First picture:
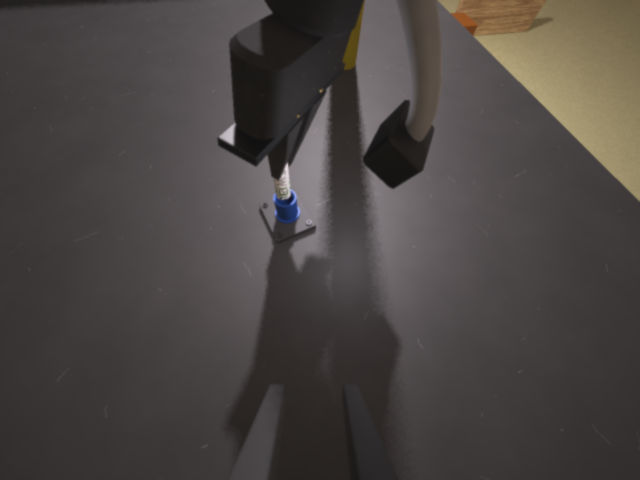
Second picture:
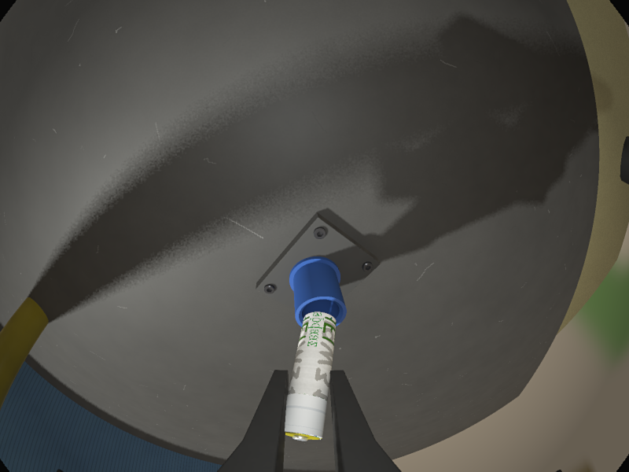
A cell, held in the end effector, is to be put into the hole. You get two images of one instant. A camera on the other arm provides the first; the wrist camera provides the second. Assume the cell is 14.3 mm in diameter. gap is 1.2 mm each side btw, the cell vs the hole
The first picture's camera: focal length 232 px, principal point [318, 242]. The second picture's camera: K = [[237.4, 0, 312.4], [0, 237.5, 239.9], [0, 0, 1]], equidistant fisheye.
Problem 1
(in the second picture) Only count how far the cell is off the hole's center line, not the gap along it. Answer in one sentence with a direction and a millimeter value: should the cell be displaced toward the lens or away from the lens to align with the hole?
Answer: It should be displaced 2 mm toward the lens.
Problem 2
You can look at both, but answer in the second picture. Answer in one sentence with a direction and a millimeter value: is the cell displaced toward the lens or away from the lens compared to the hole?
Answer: It is displaced 2 mm away from the lens.
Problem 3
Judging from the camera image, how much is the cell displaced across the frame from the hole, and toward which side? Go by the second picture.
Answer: 1 mm toward the left
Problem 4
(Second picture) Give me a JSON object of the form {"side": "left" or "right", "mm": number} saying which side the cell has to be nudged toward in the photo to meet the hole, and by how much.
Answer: {"side": "right", "mm": 1}
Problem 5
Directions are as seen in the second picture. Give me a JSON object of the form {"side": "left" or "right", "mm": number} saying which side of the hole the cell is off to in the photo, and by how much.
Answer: {"side": "left", "mm": 1}
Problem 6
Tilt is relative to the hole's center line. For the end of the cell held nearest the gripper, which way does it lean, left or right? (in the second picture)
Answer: left
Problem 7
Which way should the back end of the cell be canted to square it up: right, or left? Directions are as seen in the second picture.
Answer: It should be canted right.
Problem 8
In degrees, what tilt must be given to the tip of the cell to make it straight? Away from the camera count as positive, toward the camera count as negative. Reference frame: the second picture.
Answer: +5°
